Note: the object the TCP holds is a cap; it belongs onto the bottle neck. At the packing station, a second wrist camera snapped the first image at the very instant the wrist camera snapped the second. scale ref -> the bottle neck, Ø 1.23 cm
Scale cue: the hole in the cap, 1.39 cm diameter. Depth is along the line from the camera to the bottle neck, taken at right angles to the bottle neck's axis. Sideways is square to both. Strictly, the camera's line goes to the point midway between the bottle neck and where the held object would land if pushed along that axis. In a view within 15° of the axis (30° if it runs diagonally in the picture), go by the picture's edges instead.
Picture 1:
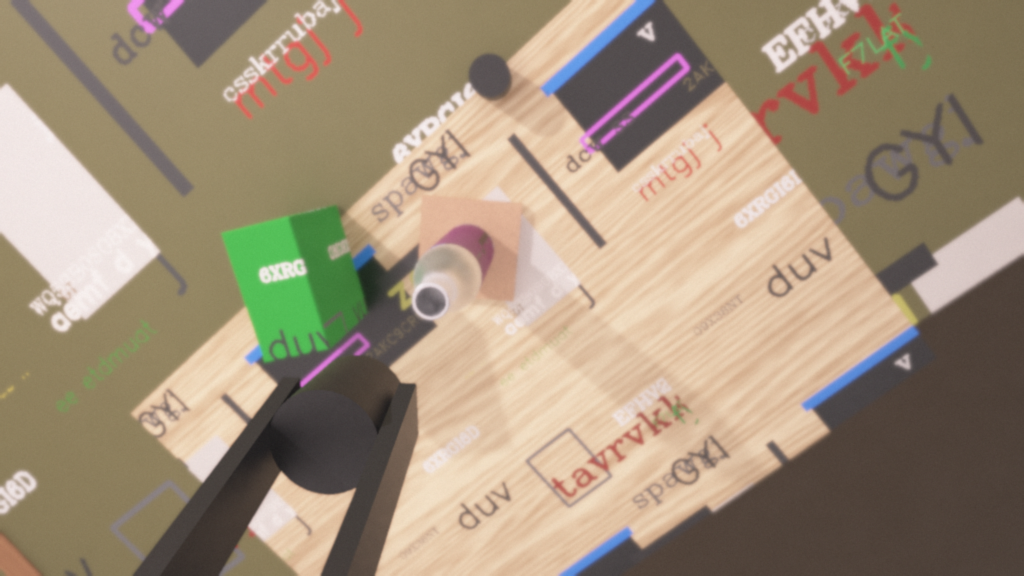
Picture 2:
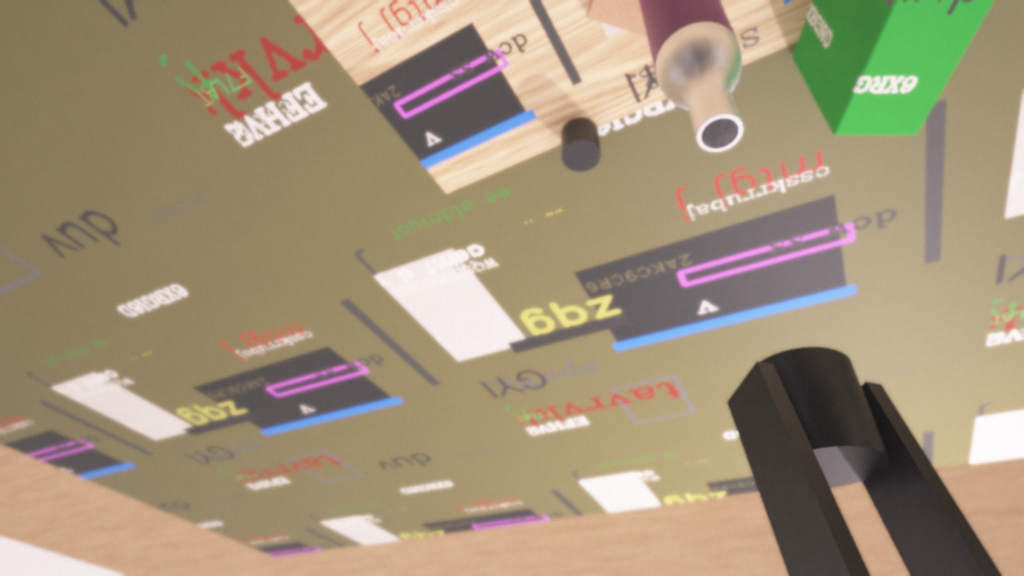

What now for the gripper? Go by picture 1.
It's lined up and straight, so guide it straight on.
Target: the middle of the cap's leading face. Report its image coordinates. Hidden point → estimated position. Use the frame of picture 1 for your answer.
(359, 399)
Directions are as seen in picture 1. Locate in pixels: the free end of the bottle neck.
(430, 301)
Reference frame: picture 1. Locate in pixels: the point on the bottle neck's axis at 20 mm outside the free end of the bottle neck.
(418, 318)
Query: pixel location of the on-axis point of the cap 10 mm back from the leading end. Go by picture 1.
(342, 421)
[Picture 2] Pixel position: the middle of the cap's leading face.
(797, 372)
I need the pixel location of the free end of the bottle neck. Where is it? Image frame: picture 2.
(719, 133)
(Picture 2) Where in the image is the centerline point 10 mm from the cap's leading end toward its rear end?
(812, 421)
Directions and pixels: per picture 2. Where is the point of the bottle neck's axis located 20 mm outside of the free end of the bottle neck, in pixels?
(734, 180)
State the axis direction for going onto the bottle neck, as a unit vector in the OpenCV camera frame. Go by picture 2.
[0.04, -0.76, 0.65]
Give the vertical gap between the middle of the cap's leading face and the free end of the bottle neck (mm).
77.4
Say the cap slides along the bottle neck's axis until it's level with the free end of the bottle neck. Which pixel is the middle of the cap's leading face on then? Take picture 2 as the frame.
(719, 133)
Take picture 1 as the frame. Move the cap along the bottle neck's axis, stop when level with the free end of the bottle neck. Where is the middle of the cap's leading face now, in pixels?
(430, 301)
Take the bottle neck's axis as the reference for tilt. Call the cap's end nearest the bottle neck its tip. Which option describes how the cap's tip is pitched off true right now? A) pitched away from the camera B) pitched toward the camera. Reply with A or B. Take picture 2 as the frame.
B
